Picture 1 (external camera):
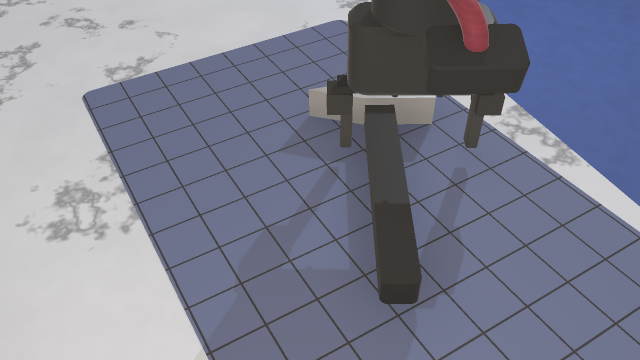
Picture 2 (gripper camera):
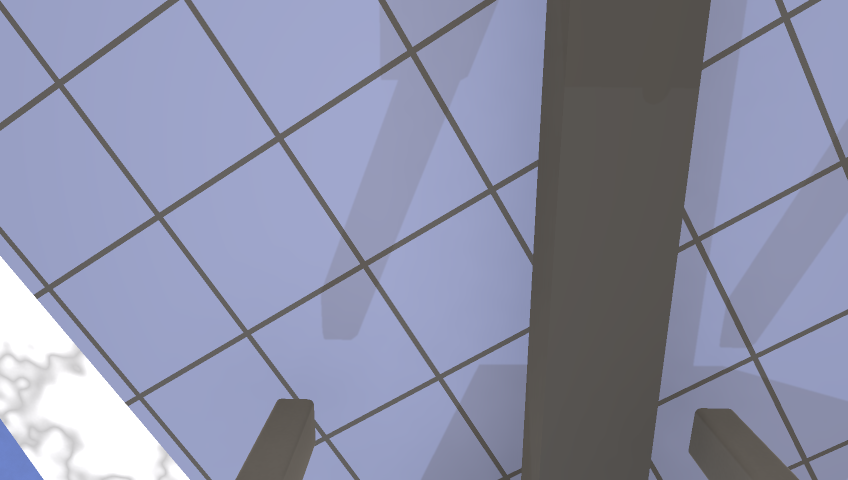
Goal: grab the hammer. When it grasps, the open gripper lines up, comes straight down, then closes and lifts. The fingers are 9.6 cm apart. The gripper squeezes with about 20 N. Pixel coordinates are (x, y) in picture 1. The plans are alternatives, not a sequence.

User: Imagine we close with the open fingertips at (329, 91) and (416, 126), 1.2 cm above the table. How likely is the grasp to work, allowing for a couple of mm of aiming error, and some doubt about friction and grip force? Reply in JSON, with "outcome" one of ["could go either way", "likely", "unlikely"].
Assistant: {"outcome": "could go either way"}

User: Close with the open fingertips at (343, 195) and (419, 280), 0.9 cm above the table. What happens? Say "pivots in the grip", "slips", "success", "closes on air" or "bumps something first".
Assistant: bumps something first

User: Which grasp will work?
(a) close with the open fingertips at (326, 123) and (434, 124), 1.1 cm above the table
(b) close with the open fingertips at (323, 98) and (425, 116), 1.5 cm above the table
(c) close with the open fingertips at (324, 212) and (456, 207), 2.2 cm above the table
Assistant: (a)
